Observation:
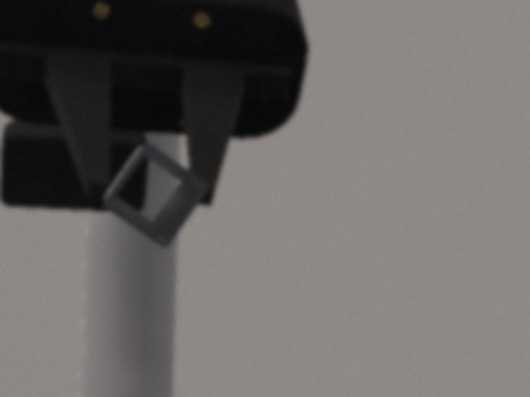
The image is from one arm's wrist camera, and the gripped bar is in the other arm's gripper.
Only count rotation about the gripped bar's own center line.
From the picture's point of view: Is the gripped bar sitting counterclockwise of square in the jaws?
no
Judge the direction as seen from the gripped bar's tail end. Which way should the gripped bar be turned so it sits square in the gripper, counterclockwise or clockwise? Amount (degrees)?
32° clockwise
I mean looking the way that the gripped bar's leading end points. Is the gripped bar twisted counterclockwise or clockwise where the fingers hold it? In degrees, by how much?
32° counterclockwise
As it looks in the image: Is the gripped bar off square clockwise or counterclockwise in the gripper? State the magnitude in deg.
32° clockwise
